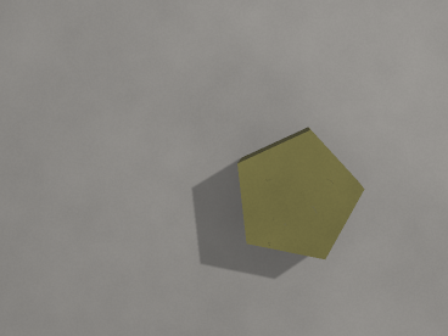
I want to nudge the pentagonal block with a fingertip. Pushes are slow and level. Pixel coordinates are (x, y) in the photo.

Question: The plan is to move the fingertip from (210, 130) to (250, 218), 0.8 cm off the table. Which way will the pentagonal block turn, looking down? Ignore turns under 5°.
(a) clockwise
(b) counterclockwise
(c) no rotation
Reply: b
